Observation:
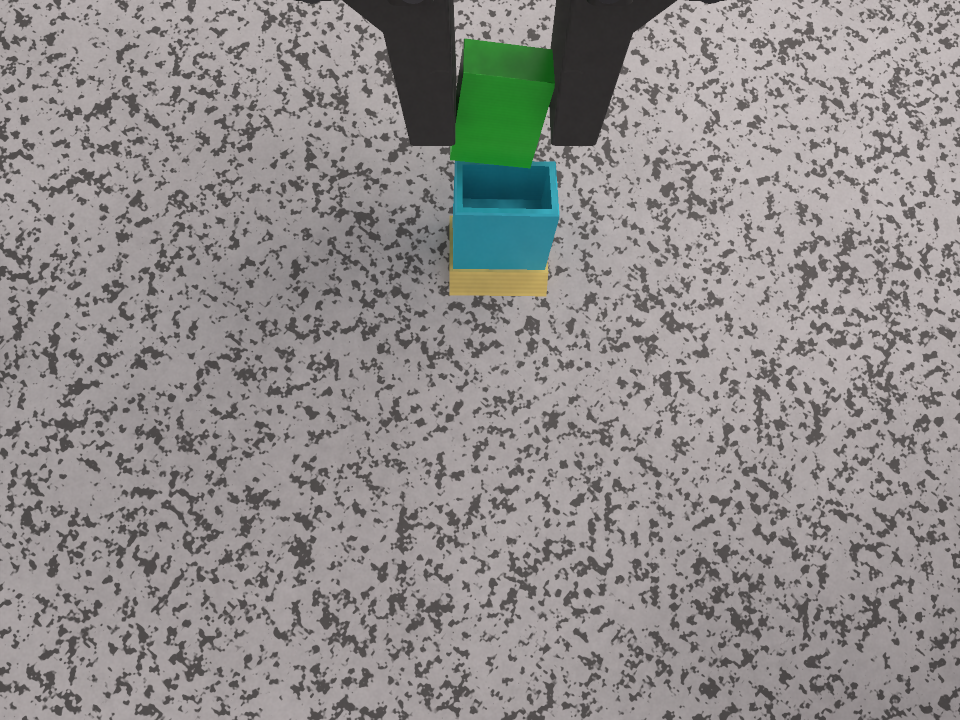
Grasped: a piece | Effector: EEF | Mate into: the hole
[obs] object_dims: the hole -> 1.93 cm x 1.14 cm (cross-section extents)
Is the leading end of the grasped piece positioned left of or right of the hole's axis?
left

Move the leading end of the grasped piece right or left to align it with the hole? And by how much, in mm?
5 mm right

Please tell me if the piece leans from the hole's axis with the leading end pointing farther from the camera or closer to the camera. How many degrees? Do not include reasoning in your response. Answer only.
5 degrees closer

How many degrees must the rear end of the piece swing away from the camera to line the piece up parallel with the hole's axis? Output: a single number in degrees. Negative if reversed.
-5

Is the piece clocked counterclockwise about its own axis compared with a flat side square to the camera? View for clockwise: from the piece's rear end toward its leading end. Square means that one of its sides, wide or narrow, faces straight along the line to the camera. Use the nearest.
yes

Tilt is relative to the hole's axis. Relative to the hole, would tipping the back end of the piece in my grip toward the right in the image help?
No

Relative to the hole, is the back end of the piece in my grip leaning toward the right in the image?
Yes

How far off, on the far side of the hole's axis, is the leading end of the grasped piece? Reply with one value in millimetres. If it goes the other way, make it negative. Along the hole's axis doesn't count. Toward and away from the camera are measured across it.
6

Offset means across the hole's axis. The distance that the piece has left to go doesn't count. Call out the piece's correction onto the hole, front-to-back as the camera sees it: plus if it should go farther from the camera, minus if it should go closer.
-6 mm
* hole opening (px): (506, 186)
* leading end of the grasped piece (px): (490, 148)
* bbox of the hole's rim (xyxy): [462, 164, 552, 209]
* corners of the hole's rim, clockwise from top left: (462, 164), (549, 166), (552, 209), (462, 207)
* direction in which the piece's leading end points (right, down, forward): [-0.15, 0.46, 0.87]
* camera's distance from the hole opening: 15.9 cm
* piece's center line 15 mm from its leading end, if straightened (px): (495, 97)
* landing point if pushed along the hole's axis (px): (488, 162)
